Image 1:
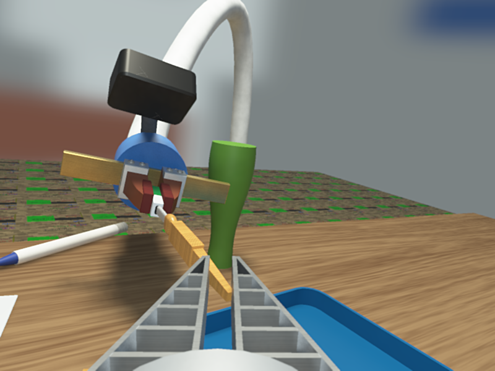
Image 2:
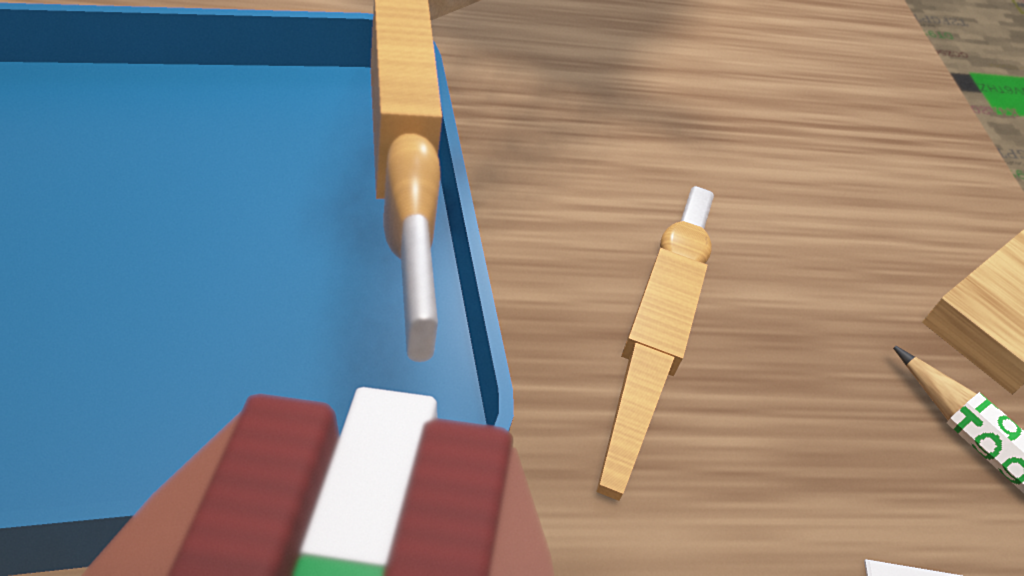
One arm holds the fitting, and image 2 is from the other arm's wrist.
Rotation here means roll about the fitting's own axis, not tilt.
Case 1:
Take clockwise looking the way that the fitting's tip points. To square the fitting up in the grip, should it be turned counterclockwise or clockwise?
Counterclockwise

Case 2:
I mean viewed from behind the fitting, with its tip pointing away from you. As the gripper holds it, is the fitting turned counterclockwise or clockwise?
Clockwise

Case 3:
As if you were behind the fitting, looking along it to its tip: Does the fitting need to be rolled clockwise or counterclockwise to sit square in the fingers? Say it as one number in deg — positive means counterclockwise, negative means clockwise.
9
